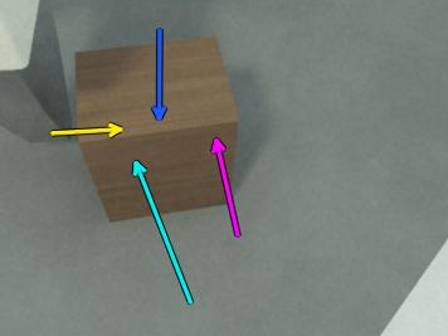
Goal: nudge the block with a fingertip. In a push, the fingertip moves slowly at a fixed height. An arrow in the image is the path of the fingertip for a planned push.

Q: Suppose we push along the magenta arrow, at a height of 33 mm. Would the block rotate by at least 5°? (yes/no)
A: yes

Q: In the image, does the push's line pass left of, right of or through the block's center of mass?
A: Right of it

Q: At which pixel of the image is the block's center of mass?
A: (159, 135)

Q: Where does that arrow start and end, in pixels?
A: From (237, 235) to (216, 140)
